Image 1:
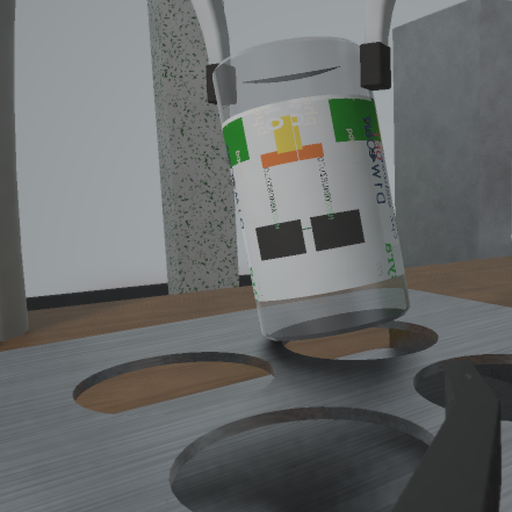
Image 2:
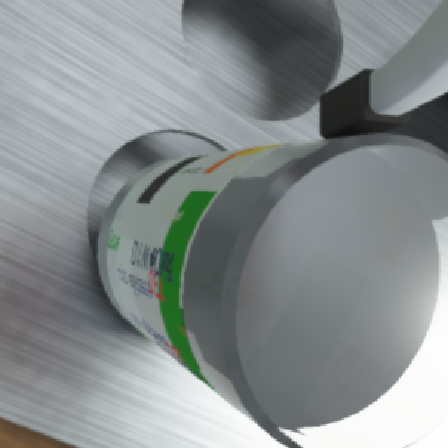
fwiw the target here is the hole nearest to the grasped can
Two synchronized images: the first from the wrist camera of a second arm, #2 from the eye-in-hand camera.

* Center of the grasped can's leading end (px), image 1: (337, 323)
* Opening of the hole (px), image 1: (360, 337)
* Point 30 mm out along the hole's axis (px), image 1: (358, 262)
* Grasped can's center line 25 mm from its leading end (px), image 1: (326, 262)
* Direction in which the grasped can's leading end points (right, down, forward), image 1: [0.18, 0.98, 0.08]
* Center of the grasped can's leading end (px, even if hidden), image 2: (188, 251)
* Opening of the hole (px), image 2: (179, 223)
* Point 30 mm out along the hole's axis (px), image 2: (213, 211)
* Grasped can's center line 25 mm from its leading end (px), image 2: (216, 259)
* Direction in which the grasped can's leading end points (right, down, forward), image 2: [-0.34, -0.18, 0.92]
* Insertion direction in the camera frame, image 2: [-0.35, -0.01, 0.94]
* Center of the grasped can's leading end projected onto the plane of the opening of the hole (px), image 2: (182, 252)
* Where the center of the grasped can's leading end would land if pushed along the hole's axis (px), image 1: (337, 335)
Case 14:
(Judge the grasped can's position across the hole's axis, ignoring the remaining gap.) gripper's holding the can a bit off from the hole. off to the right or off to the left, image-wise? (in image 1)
to the left
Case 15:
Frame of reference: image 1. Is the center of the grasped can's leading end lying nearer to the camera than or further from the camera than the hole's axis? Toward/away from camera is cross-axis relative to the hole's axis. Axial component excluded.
Further
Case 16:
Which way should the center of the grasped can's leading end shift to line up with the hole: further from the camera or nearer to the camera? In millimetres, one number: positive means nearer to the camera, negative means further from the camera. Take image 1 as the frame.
3.4
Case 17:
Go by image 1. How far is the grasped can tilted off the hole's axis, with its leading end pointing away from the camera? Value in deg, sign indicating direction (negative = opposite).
-5
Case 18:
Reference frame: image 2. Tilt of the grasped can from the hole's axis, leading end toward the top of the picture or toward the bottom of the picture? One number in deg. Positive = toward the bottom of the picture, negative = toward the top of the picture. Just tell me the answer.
-10
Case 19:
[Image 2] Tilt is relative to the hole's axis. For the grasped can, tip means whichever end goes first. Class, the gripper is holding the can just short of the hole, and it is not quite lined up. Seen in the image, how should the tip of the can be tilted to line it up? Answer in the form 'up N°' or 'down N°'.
down 10°
